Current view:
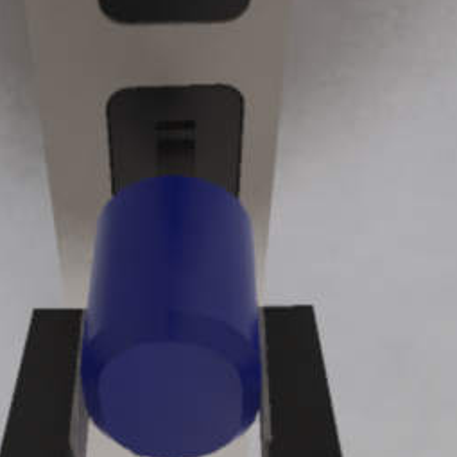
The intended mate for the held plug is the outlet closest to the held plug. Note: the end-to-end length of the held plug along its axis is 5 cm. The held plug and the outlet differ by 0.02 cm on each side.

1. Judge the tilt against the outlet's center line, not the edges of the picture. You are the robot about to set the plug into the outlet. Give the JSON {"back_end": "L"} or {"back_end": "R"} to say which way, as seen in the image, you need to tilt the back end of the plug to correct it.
{"back_end": "R"}

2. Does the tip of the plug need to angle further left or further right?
Further left

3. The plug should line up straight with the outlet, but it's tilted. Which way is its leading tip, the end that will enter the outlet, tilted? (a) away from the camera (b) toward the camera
a
